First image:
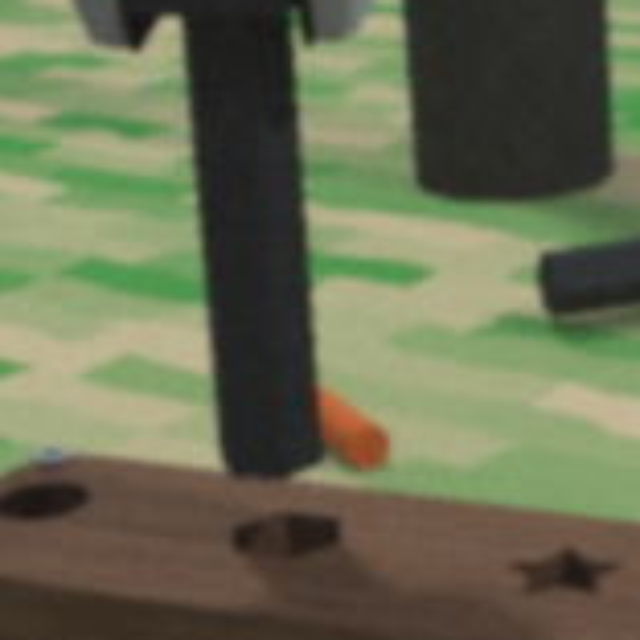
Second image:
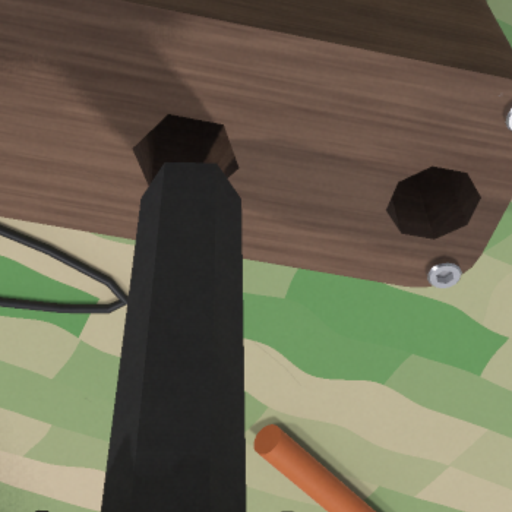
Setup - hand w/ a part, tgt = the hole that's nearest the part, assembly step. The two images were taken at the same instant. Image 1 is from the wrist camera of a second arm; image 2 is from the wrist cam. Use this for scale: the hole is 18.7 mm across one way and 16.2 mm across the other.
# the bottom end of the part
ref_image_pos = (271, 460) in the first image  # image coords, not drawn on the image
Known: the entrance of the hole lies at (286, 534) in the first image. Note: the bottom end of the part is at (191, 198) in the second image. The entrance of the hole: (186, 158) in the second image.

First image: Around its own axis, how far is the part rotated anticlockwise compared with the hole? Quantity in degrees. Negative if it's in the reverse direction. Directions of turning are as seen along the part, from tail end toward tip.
13
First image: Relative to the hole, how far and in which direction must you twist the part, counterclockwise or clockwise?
Twist it 13° clockwise.
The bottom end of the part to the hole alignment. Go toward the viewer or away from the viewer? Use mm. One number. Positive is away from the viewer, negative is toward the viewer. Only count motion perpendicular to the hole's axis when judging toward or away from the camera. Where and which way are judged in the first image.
0
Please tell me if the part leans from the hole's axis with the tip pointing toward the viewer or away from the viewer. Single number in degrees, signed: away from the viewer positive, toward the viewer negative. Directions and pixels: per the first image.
0
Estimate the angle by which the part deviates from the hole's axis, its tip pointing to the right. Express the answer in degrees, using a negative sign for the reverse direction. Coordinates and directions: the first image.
-1
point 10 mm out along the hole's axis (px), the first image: (280, 472)
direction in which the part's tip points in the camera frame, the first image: [0.07, 0.93, 0.36]
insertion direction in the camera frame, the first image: [0.08, 0.93, 0.35]
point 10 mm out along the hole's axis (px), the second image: (184, 193)
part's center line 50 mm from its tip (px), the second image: (176, 458)
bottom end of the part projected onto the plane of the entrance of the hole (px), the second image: (192, 155)
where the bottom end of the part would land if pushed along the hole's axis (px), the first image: (278, 535)
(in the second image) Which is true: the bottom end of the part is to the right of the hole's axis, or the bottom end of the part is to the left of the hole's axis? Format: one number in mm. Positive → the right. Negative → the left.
1
